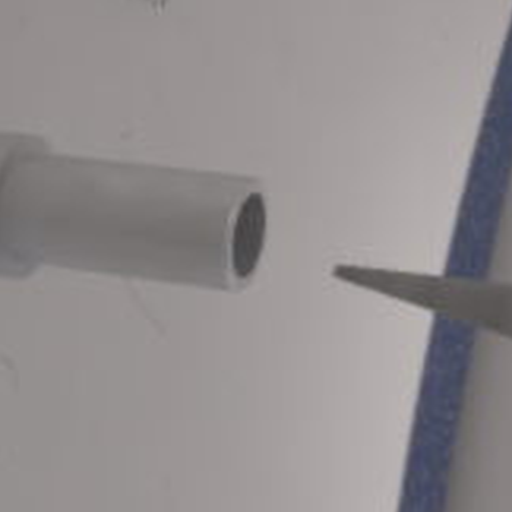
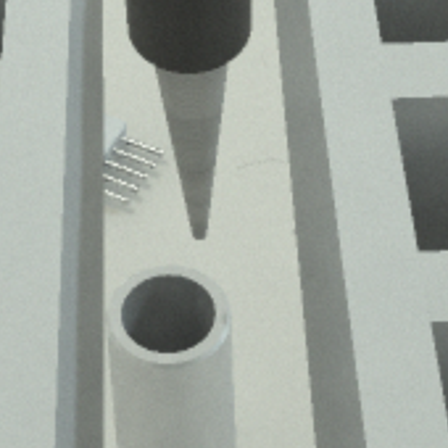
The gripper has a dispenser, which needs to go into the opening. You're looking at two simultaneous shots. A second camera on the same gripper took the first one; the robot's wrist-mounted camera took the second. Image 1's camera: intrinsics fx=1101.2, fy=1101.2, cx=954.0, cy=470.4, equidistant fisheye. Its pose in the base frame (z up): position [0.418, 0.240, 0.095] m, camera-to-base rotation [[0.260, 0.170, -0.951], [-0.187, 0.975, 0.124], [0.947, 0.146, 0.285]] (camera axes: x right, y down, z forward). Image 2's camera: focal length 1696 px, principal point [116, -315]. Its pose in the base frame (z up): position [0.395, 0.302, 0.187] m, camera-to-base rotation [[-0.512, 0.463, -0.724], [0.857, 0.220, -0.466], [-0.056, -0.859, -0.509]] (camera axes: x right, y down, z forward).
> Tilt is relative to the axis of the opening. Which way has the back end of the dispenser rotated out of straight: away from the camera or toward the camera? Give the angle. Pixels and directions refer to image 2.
Toward the camera, 7.5°

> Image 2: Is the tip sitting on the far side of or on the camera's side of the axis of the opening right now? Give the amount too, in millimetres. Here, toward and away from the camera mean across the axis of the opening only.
1 mm to the far side
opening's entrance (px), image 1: [249, 235]
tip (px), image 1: [336, 270]
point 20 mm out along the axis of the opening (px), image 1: [418, 259]
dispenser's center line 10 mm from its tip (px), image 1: [417, 289]
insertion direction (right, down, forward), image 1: [-0.95, -0.15, -0.28]
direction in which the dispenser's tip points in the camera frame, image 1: [-0.96, -0.23, -0.18]
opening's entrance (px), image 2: [168, 313]
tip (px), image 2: [199, 233]
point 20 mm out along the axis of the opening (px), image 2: [159, 168]
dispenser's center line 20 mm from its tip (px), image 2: [193, 101]
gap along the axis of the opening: 10 mm
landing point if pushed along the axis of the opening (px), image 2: [202, 304]
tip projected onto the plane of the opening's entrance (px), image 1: [253, 259]
